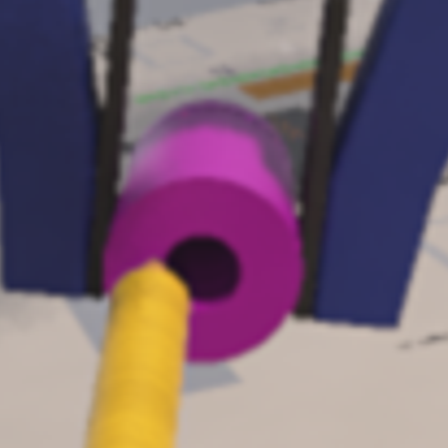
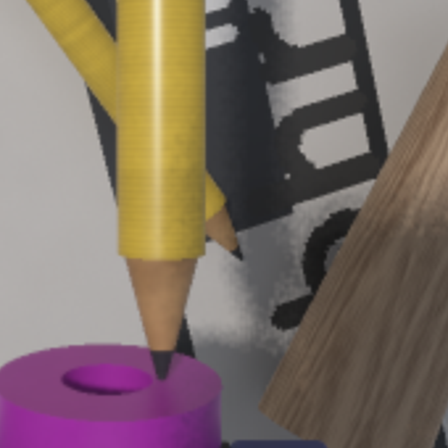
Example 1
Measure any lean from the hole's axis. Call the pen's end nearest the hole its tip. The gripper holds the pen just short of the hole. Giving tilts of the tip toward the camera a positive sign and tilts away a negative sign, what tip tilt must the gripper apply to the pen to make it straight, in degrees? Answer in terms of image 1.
-7°
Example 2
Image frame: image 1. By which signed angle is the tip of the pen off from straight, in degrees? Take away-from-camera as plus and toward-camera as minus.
-7°
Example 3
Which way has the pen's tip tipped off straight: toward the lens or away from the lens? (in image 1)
Toward the lens, by 7°.
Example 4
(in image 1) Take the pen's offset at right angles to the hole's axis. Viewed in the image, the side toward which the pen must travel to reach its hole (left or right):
Right
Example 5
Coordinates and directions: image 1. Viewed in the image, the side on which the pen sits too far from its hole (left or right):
Left
